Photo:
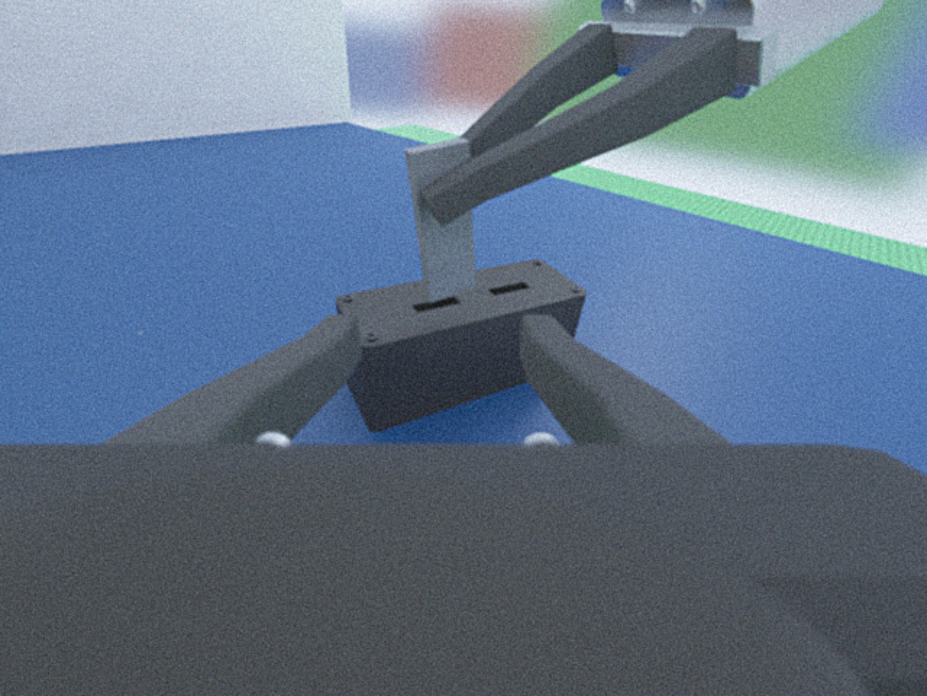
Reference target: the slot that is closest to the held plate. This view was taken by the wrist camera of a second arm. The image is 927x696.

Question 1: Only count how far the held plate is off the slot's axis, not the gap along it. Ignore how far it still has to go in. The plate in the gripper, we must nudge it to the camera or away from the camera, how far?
Away from the camera, 7.9 mm.
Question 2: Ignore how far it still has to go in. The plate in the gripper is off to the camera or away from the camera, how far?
To the camera, 7.9 mm.
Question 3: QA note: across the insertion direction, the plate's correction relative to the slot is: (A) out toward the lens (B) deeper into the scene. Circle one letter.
B
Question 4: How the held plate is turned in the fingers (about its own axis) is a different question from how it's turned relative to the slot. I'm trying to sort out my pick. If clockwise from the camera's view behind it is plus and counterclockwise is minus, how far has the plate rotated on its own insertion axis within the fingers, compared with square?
-7°
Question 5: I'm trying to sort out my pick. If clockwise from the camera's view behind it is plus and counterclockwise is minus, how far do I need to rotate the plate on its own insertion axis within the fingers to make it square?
7°
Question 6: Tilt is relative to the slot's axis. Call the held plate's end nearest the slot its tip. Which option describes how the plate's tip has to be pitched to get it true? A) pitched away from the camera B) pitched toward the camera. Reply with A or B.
B
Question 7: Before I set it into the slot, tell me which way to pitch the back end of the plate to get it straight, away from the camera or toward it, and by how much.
Away from the camera by 4°
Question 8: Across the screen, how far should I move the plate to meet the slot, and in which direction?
6.3 mm to the left
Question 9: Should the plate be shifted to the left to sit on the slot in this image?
Yes
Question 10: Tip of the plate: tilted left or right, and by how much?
Right by 8°
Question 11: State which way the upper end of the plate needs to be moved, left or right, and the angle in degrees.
Right, 8 degrees
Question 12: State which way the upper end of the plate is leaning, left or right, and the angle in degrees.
Left, 8 degrees
